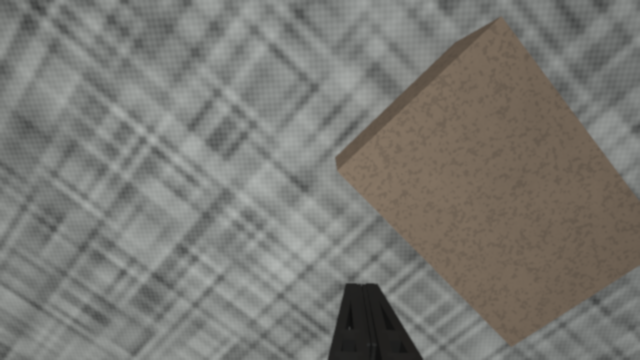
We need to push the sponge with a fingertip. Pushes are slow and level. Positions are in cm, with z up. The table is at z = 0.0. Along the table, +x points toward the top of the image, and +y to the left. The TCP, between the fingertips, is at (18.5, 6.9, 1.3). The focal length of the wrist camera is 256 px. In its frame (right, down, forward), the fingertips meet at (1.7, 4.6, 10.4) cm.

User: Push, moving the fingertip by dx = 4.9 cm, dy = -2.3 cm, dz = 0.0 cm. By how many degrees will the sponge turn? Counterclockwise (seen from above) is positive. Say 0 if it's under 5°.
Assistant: -26
